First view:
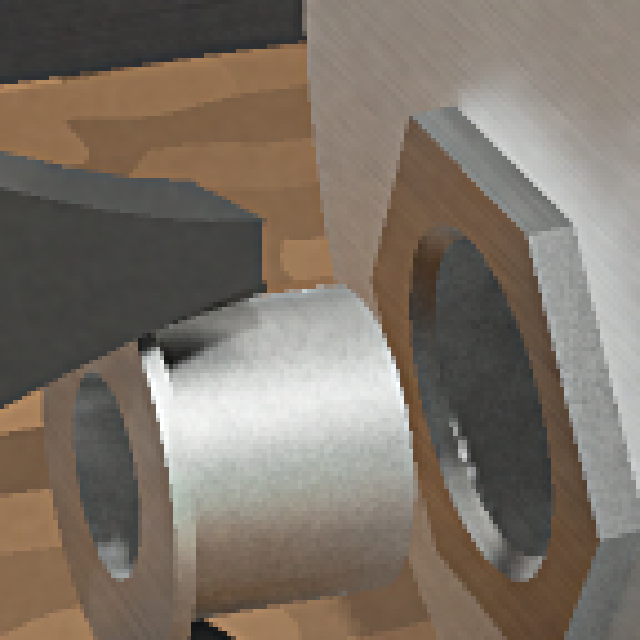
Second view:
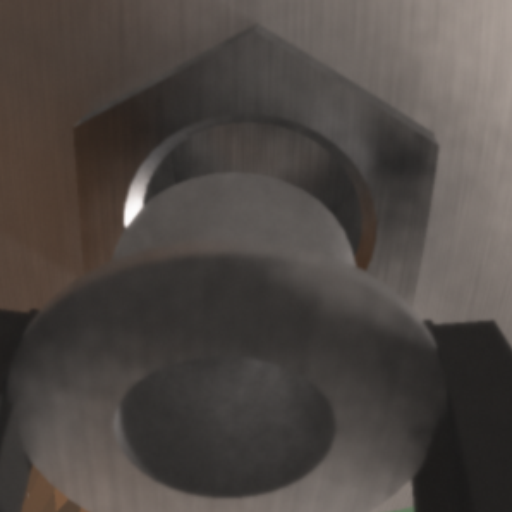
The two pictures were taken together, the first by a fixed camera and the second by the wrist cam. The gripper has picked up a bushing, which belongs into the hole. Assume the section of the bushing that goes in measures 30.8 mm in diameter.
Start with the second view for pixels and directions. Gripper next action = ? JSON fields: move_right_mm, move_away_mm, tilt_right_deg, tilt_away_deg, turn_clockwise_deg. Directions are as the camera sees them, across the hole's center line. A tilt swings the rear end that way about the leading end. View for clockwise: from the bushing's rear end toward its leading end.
{"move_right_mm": 0.8, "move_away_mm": 0.3, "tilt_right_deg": -6, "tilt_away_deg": 1, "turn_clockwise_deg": 0}
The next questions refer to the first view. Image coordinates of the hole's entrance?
(478, 403)
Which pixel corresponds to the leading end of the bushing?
(356, 437)
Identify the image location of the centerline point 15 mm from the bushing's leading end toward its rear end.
(215, 459)
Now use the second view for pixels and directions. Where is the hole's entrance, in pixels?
(248, 234)
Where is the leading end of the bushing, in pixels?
(232, 281)
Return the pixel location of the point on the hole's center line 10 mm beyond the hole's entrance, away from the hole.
(241, 271)
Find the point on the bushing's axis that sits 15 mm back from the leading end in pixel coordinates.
(229, 358)
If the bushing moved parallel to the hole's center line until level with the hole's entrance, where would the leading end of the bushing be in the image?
(244, 231)
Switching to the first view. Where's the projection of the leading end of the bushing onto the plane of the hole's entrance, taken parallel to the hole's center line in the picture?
(477, 407)
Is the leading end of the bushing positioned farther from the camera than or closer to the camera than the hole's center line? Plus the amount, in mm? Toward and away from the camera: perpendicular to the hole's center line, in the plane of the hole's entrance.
0.7 mm farther
